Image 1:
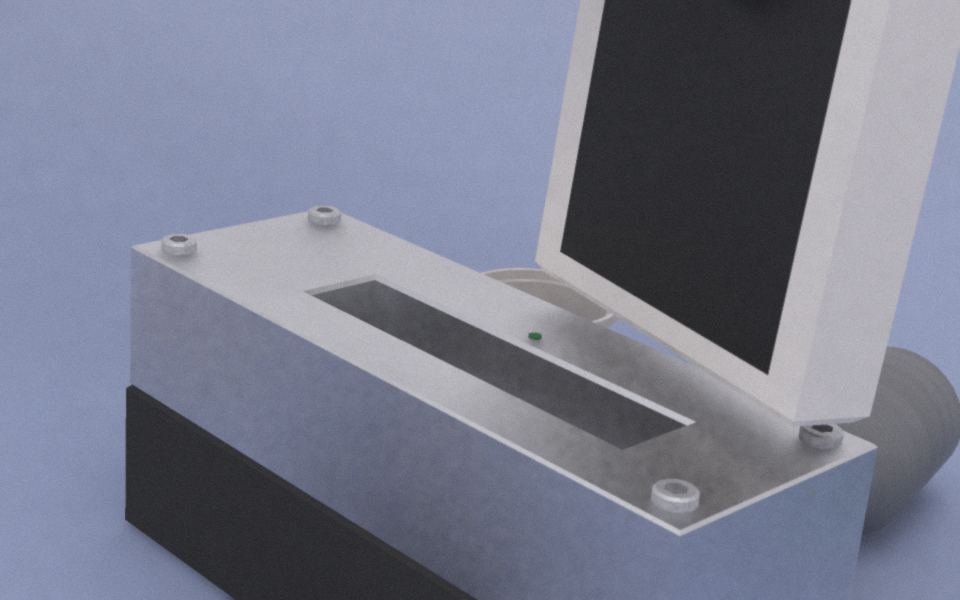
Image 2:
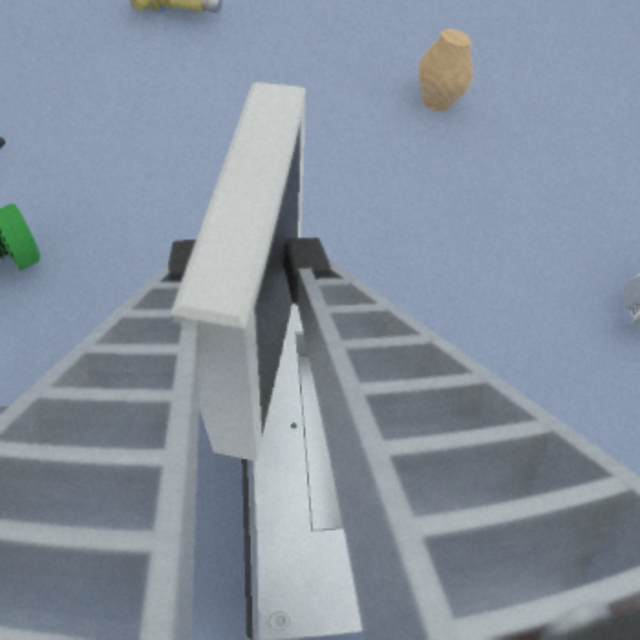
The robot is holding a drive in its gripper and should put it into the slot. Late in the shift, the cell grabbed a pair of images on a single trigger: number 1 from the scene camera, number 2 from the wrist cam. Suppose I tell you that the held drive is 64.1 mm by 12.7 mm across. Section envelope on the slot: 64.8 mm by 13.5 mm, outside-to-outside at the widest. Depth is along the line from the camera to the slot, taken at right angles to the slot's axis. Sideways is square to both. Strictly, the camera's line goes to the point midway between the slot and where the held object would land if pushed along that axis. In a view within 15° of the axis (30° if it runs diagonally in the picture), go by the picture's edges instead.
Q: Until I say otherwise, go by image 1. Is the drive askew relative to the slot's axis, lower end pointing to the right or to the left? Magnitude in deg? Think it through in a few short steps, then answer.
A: Lower end at (684, 340)
30 mm back along its center line: (726, 136)
If it were straight, that would be at (711, 137)
The difference has a component of 14.9 px to the right
At about 7.34 px/mm, that's 14.9 / 7.34 = 2.0 mm
Its rear end leans asin(2.0 / 30) = 4° that way, so its lower end points to the left
Final answer: 4° left
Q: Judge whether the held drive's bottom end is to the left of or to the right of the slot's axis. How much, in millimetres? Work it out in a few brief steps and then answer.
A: Lower end at (684, 340), slot at (485, 352)
Gap along the axis ≈ 4.5 mm
Pushed straight in, it lands at (680, 368)
Its miss has a component of 195.7 px to the right
Scale that way ≈ 6.96 px/mm
Offset = 195.7 / 6.96 = 28.1 mm
Final answer: 28.1 mm right
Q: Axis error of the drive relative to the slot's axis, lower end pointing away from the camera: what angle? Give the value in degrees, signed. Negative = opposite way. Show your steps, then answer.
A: Lower end at (684, 340)
30 mm back along its center line: (726, 136)
If it were straight, that would be at (711, 137)
The difference has a component of 3.9 px further from the camera
At about 1.87 px/mm, that's 3.9 / 1.87 = 2.1 mm
Its rear end leans asin(2.1 / 30) = 4° that way, so its lower end points nearer to the camera
Final answer: -4
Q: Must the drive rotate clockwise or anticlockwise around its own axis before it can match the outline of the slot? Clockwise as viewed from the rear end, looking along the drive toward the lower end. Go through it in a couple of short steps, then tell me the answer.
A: Across its lower end, its midline runs from (655, 341) to (712, 339)
Matched to the slot, that would run from (662, 344) to (705, 336)
So it's rolled about 15° clockwise
Final answer: Anticlockwise
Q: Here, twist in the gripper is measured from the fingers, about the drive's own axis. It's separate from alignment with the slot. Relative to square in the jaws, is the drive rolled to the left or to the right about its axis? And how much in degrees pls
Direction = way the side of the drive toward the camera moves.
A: 15° left
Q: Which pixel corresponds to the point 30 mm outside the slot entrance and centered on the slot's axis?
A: (503, 151)
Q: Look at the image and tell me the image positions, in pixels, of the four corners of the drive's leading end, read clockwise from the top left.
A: (545, 272), (598, 272), (852, 422), (793, 426)
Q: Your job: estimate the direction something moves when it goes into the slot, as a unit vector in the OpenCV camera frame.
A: [-0.08, 0.93, 0.35]
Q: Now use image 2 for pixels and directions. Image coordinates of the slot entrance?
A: (327, 424)
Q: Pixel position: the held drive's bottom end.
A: (260, 361)
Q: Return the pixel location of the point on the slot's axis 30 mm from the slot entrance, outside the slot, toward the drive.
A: (347, 385)
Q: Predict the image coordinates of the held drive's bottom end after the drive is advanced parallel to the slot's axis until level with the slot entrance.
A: (259, 367)
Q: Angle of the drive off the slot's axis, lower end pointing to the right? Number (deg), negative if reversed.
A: 5
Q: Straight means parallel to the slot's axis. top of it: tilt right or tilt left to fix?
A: right
